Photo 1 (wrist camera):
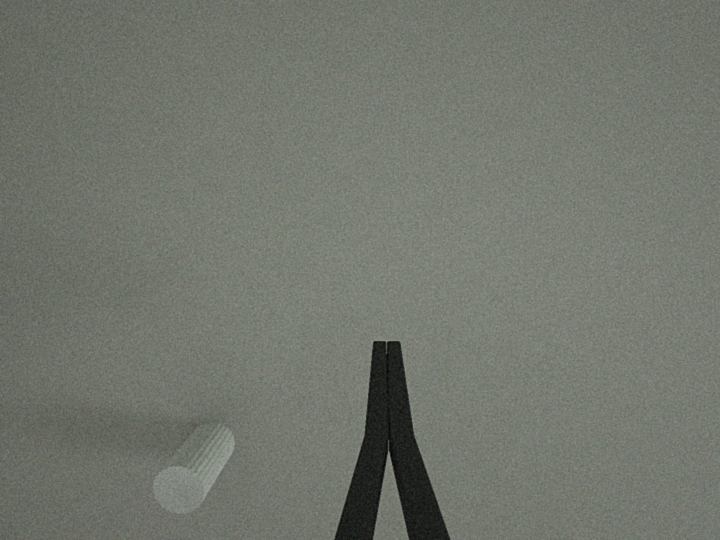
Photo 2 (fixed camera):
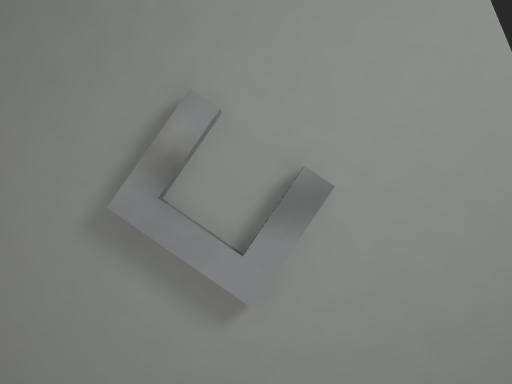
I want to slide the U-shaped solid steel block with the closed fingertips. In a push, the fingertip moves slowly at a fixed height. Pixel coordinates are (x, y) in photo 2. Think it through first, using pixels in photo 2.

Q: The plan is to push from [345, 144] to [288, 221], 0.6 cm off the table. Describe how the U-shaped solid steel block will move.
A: Center of mass: [213, 208]
Looking along the push, its line passes 3.7 cm left of the center of mass.
Pushing on the left turns it clockwise.
Answer: It slides, and turns clockwise by about 20° (seen from above).
